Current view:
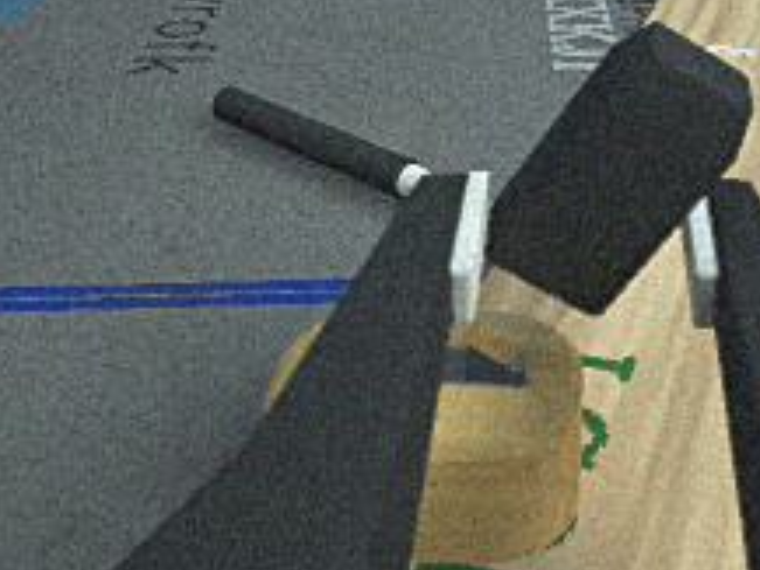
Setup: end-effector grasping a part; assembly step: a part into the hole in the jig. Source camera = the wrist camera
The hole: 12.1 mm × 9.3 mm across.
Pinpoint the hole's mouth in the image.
[480, 366]
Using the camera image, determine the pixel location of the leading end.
[483, 336]
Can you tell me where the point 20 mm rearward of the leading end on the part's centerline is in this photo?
[564, 235]
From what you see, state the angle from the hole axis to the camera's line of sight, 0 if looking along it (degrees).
53
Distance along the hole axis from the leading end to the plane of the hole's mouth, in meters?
0.0053 m
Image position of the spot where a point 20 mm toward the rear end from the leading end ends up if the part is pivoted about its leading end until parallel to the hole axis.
[480, 203]
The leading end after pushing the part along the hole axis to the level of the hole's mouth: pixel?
[483, 369]
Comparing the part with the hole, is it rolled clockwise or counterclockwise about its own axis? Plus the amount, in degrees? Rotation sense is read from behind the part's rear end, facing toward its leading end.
1° counterclockwise
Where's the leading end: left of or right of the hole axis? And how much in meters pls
0.0004 m right
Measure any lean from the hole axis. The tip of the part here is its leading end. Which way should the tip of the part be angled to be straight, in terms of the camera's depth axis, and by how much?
Toward the camera, 10°
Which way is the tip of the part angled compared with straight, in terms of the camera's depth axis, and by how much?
Away from the camera, 10°
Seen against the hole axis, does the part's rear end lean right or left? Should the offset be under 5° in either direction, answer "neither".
Right
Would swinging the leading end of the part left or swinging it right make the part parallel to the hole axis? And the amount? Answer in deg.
31° right
